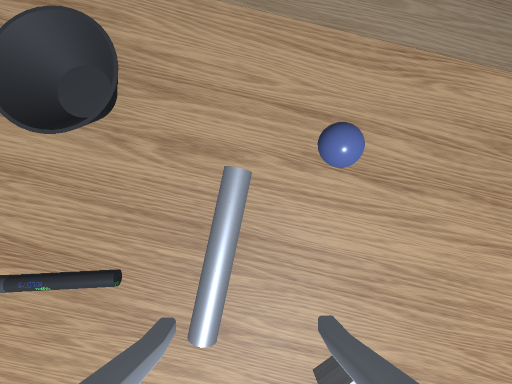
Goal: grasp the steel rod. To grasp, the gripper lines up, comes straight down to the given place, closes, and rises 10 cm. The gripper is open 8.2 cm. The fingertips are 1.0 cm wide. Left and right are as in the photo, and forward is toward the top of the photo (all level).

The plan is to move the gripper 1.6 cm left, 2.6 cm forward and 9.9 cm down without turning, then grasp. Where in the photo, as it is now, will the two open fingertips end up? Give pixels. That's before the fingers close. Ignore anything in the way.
(189, 248) and (272, 247)

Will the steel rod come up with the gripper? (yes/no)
no

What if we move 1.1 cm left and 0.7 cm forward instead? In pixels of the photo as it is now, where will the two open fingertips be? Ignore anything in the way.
(156, 314) and (299, 312)

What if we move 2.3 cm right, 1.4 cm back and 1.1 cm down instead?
(218, 340) and (349, 338)
